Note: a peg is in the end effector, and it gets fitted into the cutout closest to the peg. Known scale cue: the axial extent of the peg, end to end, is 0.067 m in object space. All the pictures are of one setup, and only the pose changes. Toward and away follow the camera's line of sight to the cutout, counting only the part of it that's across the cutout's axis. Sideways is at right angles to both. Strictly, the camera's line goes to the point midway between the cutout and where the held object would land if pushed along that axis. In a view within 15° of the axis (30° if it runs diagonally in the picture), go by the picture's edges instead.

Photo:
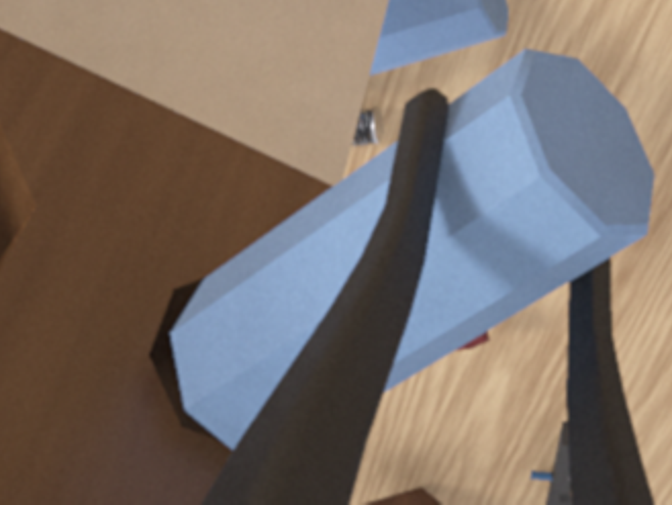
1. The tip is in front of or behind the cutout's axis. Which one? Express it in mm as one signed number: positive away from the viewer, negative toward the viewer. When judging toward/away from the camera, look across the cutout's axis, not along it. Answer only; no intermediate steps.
-2.4
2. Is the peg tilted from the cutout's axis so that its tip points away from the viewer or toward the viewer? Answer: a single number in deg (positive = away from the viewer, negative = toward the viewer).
-5
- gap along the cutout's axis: 2.6 mm

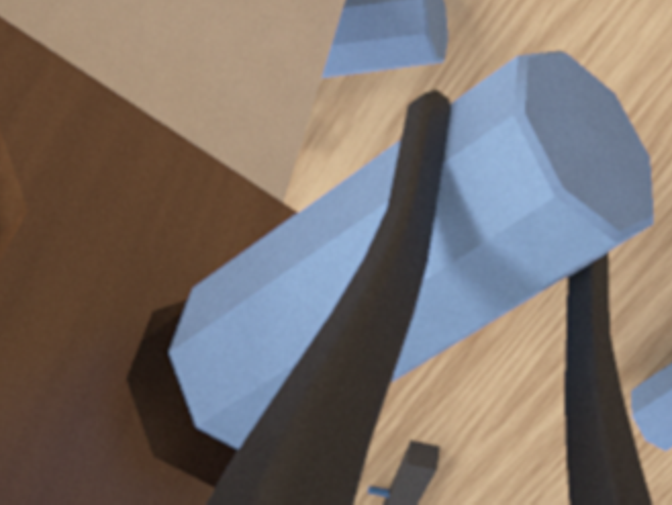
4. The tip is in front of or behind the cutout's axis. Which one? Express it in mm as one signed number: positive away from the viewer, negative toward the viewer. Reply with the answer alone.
0.0
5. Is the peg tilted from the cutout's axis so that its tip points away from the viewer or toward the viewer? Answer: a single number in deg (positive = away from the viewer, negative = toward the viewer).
0
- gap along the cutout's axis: 7.8 mm

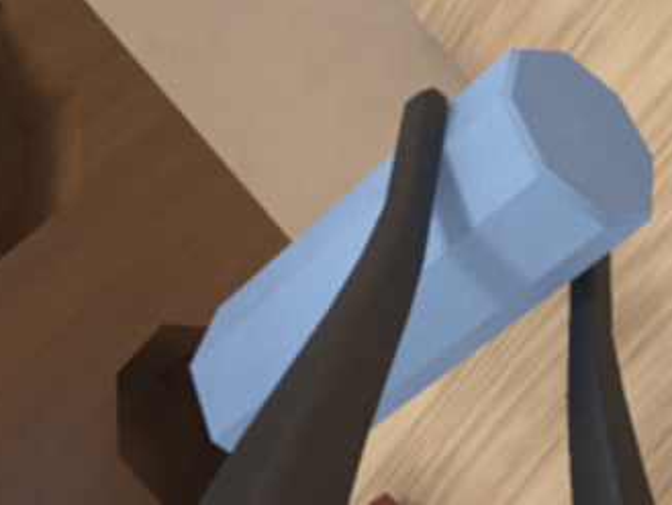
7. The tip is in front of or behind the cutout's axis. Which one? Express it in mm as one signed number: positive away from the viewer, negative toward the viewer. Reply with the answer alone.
2.9
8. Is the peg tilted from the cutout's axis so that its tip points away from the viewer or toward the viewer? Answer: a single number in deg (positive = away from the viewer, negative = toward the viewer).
2
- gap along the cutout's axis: 11.9 mm

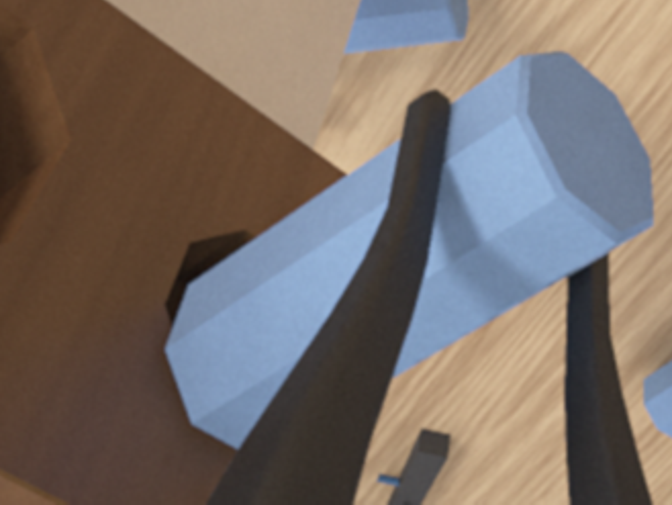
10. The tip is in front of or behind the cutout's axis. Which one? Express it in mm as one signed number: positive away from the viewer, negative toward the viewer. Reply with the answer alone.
-5.0
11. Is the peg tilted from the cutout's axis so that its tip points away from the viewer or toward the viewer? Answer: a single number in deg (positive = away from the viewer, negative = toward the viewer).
0
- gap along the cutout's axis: 0.5 mm

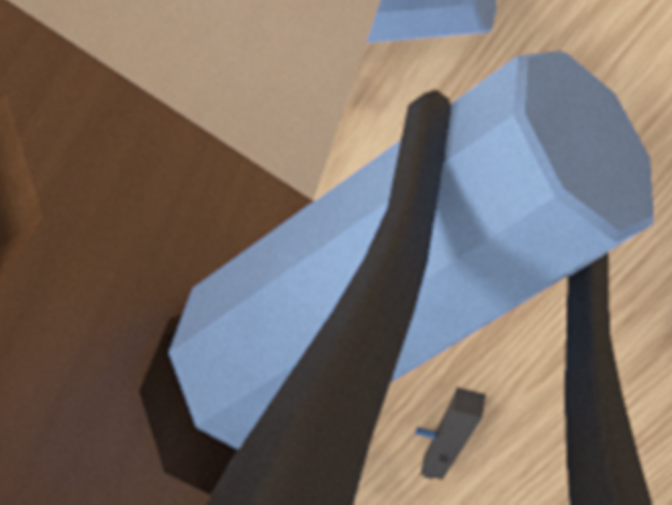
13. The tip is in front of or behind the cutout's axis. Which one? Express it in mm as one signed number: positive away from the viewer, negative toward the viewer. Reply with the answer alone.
1.9
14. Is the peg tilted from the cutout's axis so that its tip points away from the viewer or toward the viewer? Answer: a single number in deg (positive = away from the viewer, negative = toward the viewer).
-4
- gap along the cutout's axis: 3.6 mm
